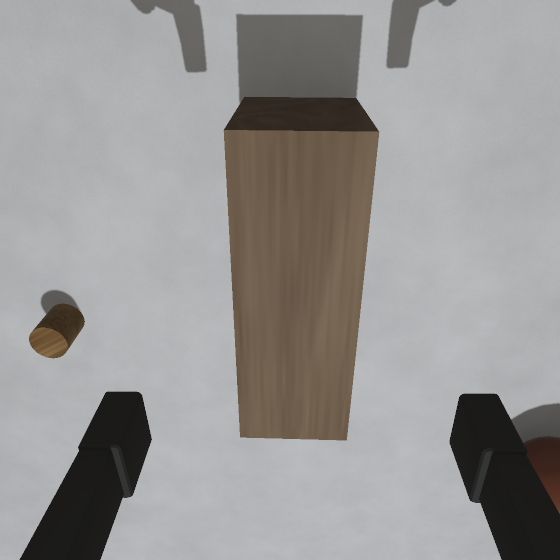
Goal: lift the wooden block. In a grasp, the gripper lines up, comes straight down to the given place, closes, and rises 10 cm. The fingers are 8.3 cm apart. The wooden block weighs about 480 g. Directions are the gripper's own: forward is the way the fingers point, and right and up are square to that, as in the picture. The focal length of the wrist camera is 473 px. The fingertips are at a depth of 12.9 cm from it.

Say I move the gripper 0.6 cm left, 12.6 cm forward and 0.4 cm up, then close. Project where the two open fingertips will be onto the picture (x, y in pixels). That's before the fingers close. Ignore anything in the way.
(202, 223) and (369, 222)

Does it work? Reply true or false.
true

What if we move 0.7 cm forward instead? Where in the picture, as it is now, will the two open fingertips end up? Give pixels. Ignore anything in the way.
(154, 397) and (445, 399)

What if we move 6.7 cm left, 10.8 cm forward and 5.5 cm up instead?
(38, 130) and (235, 127)

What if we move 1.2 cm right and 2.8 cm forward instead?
(207, 352) and (465, 353)
